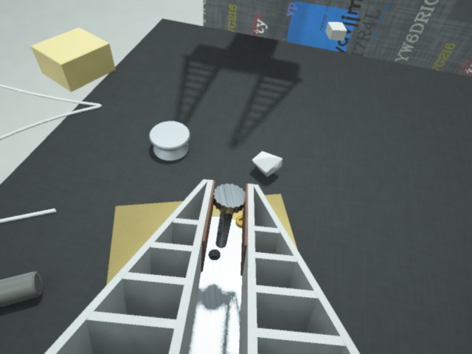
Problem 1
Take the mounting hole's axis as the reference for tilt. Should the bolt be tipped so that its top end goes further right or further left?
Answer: left

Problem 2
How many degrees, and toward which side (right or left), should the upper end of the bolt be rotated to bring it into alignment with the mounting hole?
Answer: 4° to the left

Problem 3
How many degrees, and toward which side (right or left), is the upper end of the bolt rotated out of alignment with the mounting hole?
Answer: 4° to the right

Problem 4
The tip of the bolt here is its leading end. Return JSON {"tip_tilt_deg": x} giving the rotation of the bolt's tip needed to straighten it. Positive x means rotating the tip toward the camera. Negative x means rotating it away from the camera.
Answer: {"tip_tilt_deg": -8}

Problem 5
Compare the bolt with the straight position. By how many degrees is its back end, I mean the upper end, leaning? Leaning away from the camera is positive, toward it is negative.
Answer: +8°

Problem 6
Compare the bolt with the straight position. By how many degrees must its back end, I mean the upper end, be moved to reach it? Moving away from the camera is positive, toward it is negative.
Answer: -8°

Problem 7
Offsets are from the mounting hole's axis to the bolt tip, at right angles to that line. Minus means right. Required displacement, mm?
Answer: 2.6 mm

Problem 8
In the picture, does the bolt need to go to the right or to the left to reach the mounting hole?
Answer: It needs to go to the left.

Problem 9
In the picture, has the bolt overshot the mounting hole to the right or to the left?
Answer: It has overshot to the right.

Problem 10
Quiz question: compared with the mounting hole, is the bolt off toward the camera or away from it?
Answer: Toward it

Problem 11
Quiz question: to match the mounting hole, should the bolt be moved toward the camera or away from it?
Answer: Away from it

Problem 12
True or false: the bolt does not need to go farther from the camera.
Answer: False
